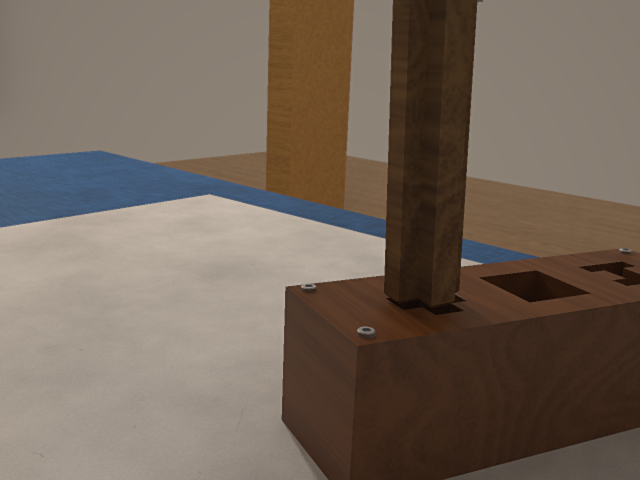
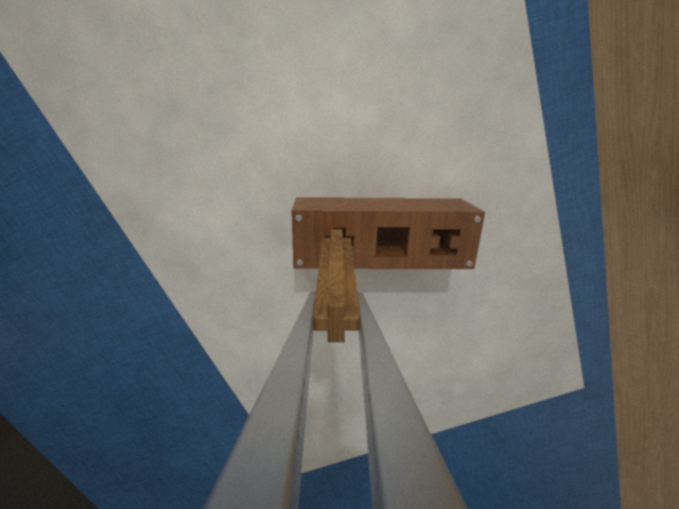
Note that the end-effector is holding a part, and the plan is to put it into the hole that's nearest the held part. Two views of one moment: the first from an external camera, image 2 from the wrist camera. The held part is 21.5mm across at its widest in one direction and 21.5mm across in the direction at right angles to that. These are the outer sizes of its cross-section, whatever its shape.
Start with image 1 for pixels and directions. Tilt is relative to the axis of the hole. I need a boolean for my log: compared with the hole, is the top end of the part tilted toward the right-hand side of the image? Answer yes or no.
no

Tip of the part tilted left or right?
Right

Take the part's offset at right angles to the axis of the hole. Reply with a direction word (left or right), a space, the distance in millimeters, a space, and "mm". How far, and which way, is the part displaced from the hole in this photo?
left 1.9 mm

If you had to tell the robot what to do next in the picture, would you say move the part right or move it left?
I'd say move it right.

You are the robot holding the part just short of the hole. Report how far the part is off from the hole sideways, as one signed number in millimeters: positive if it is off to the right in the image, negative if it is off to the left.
-1.9 mm
